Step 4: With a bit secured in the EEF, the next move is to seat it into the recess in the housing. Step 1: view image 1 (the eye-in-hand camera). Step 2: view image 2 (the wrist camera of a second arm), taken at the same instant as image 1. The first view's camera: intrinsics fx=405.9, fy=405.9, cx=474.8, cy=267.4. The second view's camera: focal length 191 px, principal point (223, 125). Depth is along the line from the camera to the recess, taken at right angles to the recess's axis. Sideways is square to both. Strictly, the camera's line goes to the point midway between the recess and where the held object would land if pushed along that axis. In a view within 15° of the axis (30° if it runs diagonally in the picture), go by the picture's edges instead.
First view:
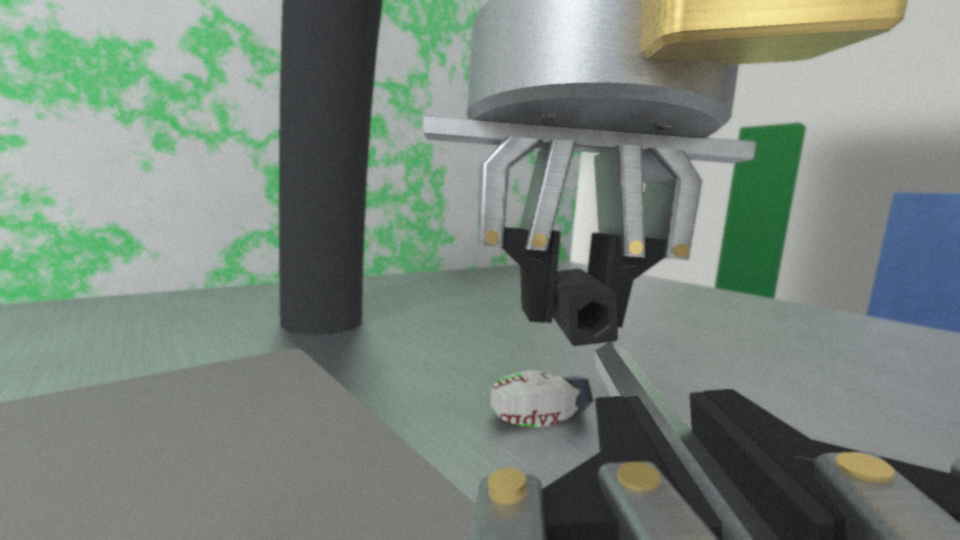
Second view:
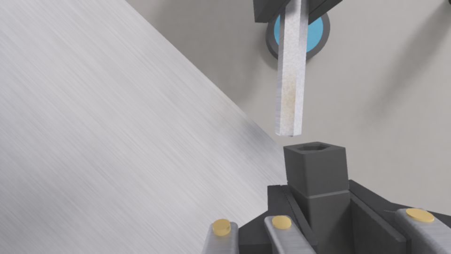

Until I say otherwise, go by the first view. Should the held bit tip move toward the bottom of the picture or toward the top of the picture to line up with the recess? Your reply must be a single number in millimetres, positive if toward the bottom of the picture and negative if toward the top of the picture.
-10.4
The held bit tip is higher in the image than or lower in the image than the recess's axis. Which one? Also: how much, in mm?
Lower, 10.4 mm
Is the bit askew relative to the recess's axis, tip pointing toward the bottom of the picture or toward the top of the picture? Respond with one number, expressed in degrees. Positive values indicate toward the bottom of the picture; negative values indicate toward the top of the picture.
3.9
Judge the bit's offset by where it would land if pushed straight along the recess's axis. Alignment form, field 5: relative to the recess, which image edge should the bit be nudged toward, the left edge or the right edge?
Left edge
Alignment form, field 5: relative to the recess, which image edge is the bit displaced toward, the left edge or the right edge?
Right edge
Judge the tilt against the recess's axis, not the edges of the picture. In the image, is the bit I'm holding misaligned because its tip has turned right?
Yes
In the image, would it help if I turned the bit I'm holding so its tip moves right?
No
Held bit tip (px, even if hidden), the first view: (610, 357)
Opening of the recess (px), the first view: (593, 319)
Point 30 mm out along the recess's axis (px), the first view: (636, 362)
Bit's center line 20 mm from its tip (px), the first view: (628, 385)
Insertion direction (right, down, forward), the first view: [-0.03, -0.19, 0.98]
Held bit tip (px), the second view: (287, 134)
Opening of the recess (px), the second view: (311, 147)
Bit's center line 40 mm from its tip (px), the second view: (293, 27)
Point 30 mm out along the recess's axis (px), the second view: (301, 57)
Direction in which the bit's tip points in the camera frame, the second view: [-0.01, 0.99, 0.13]
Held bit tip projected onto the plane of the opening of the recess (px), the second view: (288, 143)
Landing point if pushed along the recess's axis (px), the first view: (606, 352)
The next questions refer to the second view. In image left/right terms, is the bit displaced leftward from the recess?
Yes
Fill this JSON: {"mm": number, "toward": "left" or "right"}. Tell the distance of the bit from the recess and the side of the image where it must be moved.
{"mm": 7.5, "toward": "right"}
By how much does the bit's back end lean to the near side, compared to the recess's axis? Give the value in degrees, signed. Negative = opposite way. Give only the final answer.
1.2
